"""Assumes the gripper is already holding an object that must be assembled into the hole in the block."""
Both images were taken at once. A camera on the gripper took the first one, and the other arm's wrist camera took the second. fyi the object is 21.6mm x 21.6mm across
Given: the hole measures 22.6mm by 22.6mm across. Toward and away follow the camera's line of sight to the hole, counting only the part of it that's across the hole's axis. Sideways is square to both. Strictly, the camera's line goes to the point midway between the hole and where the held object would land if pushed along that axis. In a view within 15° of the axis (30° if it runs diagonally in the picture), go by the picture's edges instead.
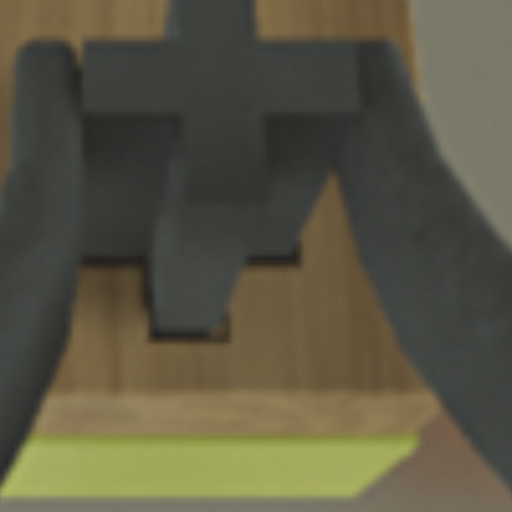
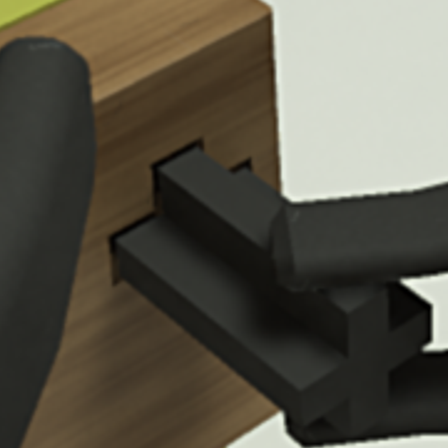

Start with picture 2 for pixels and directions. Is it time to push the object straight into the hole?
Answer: Yes. It's lined up and straight, so slide it straight in.

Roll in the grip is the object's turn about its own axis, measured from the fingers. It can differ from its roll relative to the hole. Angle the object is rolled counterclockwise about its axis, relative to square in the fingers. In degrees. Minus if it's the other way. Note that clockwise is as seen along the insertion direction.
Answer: 0.0

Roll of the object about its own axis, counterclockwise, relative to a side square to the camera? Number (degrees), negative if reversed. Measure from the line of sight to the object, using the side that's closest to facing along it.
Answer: -33.5
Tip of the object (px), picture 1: (181, 225)
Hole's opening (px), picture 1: (181, 226)
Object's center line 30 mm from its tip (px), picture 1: (211, 107)
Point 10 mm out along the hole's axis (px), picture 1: (190, 192)
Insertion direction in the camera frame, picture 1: [0.00, 0.40, 0.92]
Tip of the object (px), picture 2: (183, 221)
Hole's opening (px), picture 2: (182, 220)
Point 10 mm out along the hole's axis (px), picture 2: (230, 257)
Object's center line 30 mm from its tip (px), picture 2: (333, 338)
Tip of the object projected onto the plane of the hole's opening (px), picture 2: (182, 220)
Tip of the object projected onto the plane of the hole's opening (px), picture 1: (181, 226)
